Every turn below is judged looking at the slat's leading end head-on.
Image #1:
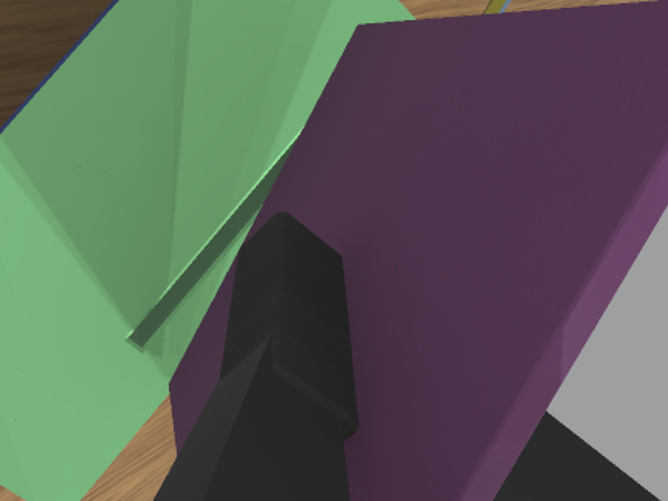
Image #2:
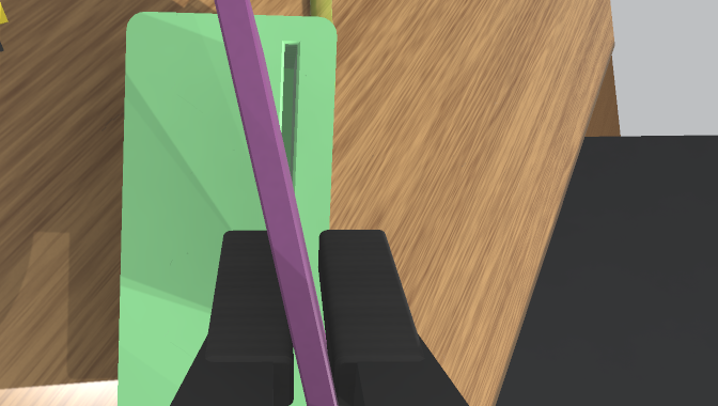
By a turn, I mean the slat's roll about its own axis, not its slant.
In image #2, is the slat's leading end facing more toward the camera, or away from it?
away
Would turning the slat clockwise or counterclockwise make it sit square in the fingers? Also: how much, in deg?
counterclockwise, 12°
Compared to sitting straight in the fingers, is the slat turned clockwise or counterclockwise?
clockwise
